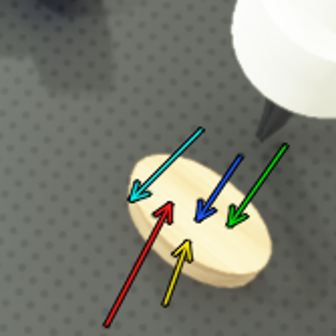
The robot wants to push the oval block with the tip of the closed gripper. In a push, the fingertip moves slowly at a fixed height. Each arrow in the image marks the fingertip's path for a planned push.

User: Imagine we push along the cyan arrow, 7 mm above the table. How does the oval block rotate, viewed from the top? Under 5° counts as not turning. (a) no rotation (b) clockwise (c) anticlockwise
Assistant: c
